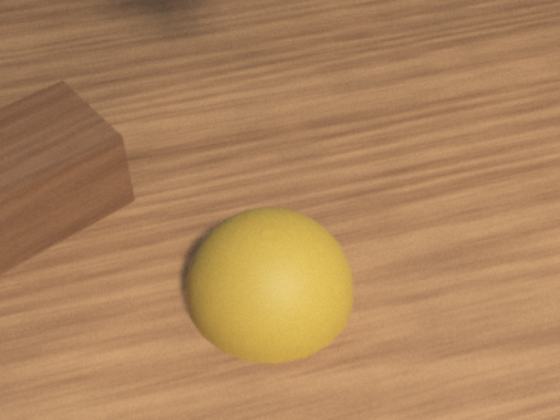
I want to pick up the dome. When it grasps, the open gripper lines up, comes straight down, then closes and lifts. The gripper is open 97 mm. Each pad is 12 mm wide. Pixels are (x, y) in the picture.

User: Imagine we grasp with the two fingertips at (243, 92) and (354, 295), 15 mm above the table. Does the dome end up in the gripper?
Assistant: No.
